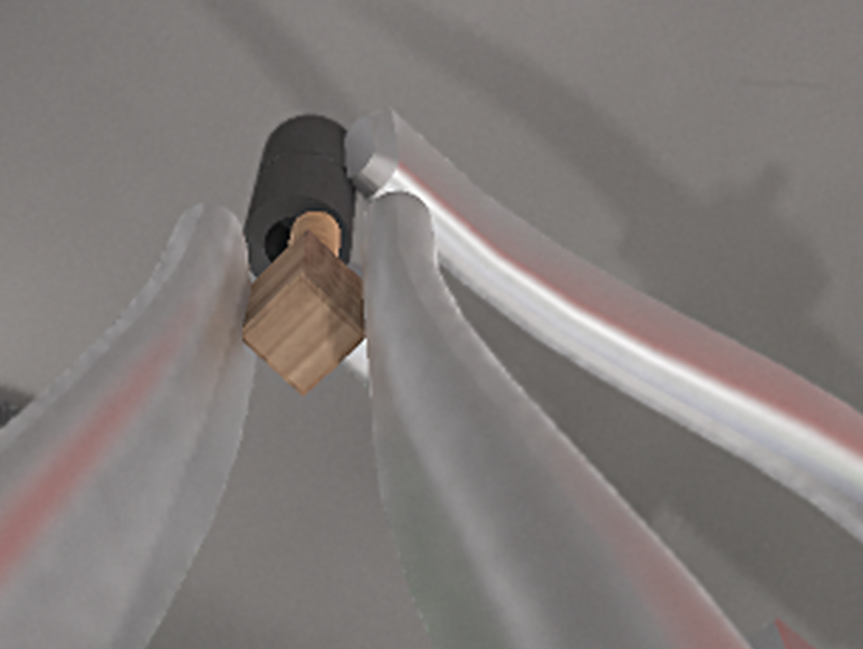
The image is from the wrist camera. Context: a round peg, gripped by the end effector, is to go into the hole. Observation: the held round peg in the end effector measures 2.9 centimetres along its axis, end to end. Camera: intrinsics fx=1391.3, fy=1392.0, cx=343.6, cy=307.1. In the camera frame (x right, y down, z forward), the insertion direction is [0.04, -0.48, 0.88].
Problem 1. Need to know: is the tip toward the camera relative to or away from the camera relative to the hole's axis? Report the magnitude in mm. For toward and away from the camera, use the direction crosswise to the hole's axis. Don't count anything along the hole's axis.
toward, 2.3 mm
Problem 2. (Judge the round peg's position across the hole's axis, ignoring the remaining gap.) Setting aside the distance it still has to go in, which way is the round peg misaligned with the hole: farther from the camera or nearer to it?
Nearer
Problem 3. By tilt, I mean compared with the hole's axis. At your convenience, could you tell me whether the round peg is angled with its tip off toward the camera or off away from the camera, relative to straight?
Away
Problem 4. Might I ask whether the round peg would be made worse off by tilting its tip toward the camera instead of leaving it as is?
No
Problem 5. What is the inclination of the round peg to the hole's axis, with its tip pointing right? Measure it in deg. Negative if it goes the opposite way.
0
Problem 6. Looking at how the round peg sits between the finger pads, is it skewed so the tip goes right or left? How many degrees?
0 deg
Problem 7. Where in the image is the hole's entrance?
[296, 246]
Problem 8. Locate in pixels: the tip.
[315, 234]
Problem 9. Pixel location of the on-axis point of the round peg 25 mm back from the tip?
[304, 321]
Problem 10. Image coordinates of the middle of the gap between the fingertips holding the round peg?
[309, 286]
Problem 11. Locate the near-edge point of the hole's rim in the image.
[300, 216]
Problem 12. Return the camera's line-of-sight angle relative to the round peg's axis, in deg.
17 deg
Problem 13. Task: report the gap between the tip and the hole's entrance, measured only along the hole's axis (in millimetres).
1.4 mm
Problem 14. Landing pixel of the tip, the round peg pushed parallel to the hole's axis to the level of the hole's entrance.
[316, 228]
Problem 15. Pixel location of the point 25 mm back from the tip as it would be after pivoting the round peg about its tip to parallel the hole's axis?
[297, 358]
